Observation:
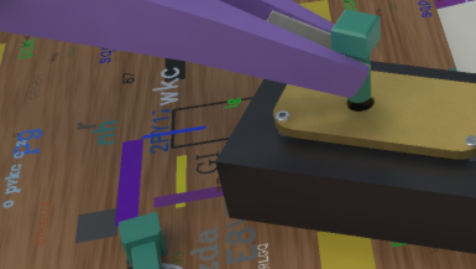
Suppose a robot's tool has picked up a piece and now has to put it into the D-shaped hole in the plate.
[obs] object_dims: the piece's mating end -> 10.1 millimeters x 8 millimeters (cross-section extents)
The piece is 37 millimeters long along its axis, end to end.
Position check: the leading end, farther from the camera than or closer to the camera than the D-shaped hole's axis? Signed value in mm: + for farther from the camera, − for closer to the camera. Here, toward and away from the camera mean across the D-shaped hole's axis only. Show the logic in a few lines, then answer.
Leading end at [358, 95], D-shaped hole at [360, 101]
Gap along the axis ≈ 3.3 mm
Pushed straight in, it lands at [359, 101]
Its miss has a component of 0.1 px farther from the camera
Scale that way ≈ 1.64 px/mm
Offset = 0.1 / 1.64 = 0.1 mm
=> 0.1

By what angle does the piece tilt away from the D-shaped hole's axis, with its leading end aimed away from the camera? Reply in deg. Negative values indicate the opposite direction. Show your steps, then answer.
Leading end at [358, 95]
30 mm back along its center line: [356, 36]
If it were straight, that would be at [351, 35]
The difference has a component of 1.0 px closer to the camera
At about 1.59 px/mm, that's 1.0 / 1.59 = 0.6 mm
Its rear end leans asin(0.6 / 30) = 1° that way, so its leading end points farther from the camera
=> 1

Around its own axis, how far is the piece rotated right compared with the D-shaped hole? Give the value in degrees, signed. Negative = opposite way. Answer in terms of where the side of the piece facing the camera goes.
-5

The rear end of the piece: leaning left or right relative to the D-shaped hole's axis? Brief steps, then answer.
Leading end at [358, 95]
30 mm back along its center line: [356, 36]
If it were straight, that would be at [351, 35]
The difference has a component of 4.1 px right
At about 2.66 px/mm, that's 4.1 / 2.66 = 1.5 mm
Its rear end leans asin(1.5 / 30) = 3° that way, so its leading end points left
=> Right

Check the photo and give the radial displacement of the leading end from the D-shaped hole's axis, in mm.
0.4 mm
